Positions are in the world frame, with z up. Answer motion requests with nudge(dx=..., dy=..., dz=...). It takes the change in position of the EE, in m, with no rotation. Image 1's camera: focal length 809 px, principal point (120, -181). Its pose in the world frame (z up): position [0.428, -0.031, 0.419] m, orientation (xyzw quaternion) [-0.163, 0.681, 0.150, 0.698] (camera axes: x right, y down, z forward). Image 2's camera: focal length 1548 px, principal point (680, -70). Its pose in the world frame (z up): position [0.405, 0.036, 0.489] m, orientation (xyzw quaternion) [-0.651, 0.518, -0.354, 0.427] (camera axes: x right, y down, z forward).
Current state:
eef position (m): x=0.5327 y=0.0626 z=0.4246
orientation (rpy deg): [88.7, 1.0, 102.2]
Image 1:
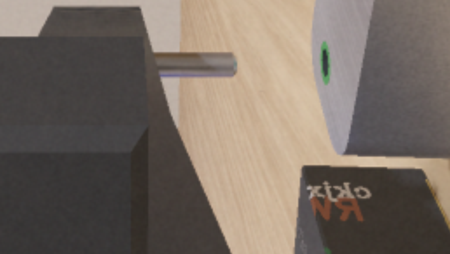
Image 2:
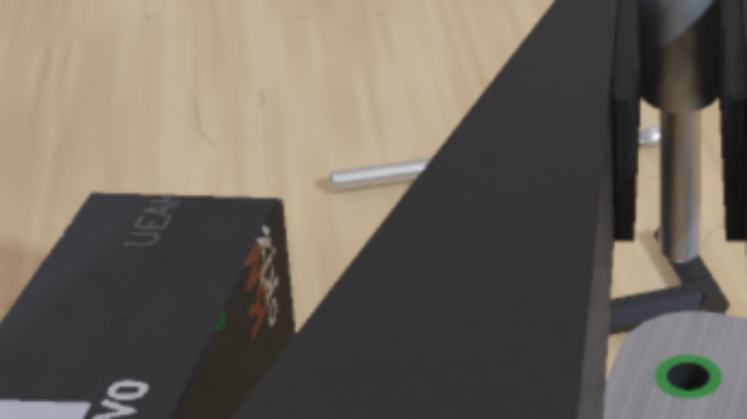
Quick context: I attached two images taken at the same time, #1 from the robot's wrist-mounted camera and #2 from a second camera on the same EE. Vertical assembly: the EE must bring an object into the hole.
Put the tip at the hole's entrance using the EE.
nudge(dx=-0.0003, dy=-0.0012, dz=-0.0143)
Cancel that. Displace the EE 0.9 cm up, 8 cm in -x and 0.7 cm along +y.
nudge(dx=-0.0800, dy=0.0070, dz=0.0090)
